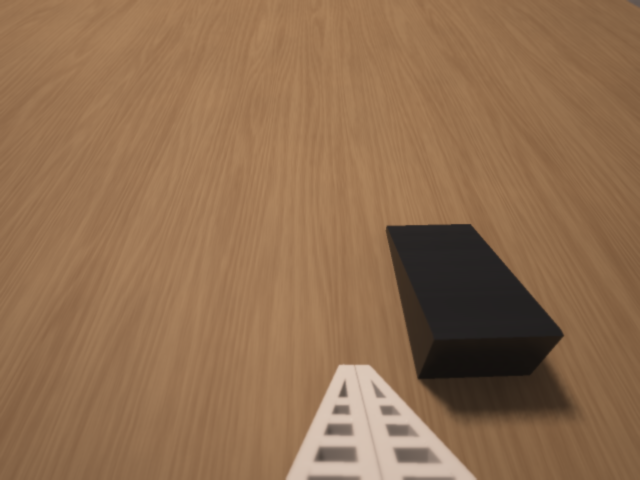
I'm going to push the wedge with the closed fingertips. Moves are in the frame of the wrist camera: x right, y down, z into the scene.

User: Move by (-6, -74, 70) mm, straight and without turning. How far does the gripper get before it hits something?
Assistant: All the way

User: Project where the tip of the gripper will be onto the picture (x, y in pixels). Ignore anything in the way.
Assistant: (328, 168)

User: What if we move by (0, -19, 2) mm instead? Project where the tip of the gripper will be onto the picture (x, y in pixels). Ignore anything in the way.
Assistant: (355, 313)

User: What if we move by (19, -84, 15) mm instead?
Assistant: (408, 106)
